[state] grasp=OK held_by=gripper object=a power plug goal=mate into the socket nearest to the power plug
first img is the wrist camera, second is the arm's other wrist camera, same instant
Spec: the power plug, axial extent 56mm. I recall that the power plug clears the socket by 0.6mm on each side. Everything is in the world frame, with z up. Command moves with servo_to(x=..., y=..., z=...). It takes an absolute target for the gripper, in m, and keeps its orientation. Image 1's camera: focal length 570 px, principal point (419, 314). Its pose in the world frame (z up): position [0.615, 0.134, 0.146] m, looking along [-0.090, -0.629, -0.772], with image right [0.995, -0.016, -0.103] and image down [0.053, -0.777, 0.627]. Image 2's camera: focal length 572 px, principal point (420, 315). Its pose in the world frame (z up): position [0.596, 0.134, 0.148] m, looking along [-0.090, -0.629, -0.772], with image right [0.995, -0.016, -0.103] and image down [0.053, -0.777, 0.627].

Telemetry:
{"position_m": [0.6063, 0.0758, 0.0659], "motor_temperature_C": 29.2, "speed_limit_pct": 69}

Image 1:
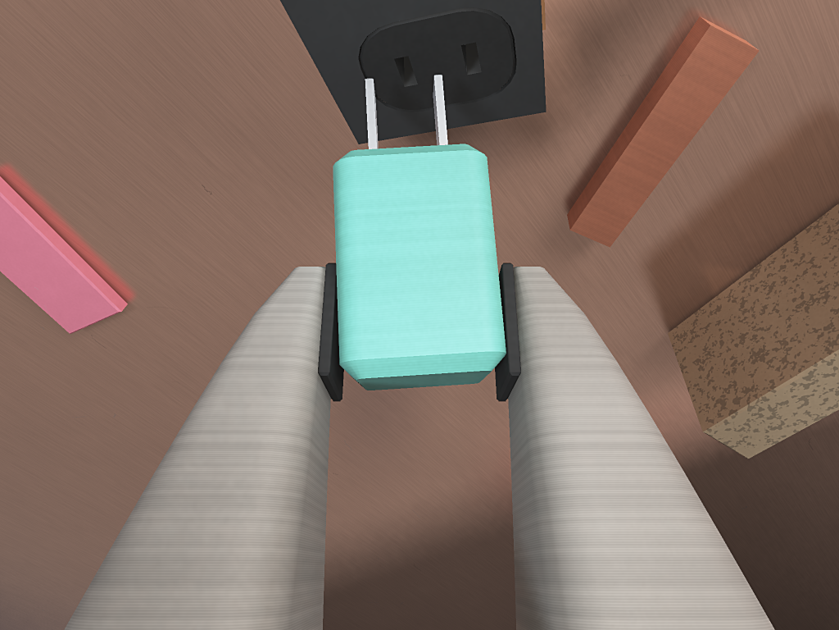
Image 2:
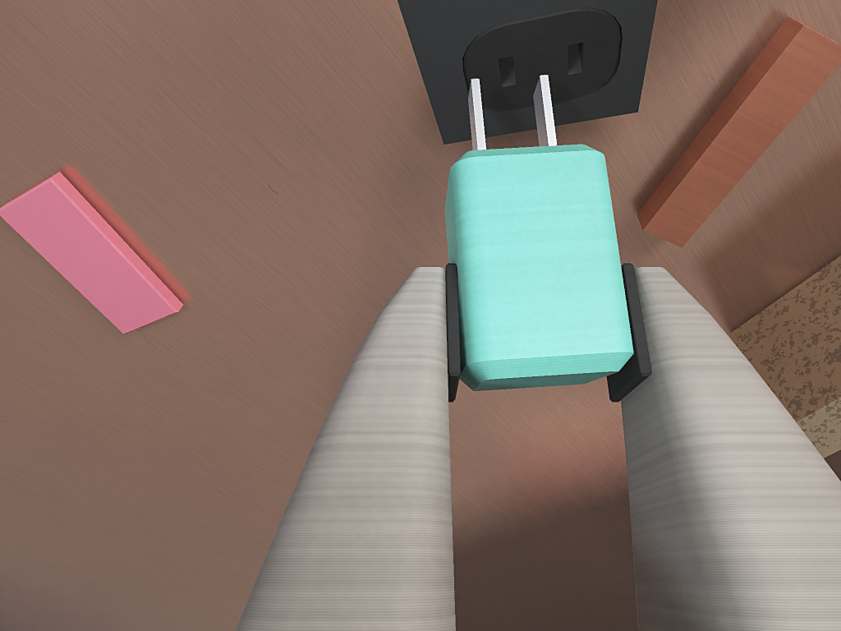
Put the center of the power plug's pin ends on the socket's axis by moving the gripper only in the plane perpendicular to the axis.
servo_to(x=0.6130, y=0.0765, z=0.0655)

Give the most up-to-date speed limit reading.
69%

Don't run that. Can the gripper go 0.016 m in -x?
servo_to(x=0.5903, y=0.0758, z=0.0659)
